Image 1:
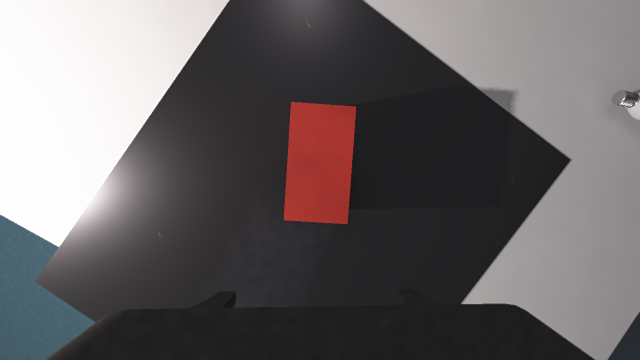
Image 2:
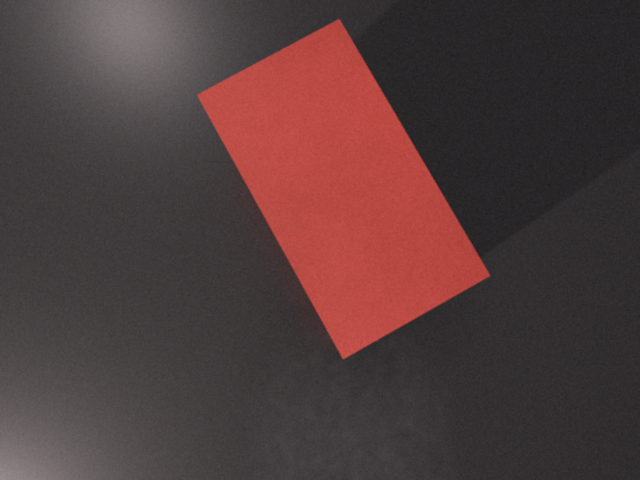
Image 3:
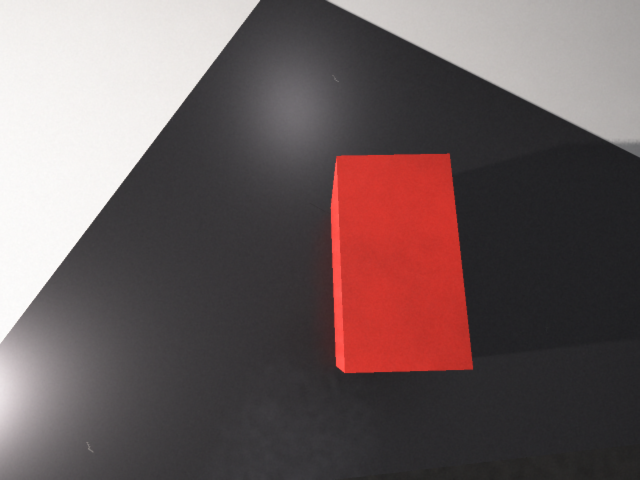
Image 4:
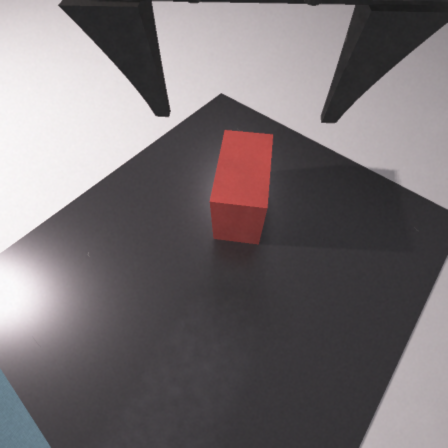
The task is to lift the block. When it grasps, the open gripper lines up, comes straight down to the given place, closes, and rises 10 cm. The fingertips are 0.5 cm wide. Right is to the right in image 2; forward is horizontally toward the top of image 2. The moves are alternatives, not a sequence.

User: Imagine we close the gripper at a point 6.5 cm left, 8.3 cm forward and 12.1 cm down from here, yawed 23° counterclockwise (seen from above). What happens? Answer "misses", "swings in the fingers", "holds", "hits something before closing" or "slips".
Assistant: slips

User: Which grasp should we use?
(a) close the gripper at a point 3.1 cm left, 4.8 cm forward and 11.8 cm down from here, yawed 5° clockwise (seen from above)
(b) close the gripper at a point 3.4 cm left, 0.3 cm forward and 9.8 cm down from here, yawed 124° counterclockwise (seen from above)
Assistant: (a)

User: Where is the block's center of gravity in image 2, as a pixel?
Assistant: (337, 203)
